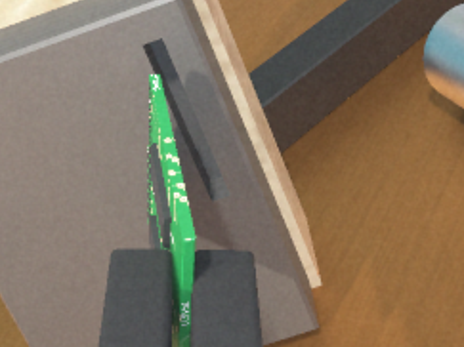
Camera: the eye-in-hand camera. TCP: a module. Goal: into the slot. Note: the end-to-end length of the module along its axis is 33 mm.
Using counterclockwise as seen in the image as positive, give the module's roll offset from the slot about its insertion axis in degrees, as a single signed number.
-22
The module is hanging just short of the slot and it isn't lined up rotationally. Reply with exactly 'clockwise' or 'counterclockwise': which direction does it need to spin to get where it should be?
counterclockwise
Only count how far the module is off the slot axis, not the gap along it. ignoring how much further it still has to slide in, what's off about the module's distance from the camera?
it's too far
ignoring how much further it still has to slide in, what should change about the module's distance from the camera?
make it closer
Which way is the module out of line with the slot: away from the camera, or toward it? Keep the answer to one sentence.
It is out of line away from the camera.
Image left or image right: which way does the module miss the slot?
Image left
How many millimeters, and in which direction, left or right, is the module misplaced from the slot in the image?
5.6 mm, left
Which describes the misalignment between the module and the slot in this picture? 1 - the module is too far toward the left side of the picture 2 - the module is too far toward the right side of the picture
1
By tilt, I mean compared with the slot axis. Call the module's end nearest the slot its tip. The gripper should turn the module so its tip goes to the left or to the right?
So the tip goes to the right.
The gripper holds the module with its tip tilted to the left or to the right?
The tip is tilted to the left.
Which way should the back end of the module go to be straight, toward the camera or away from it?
Toward the camera, by 8°.
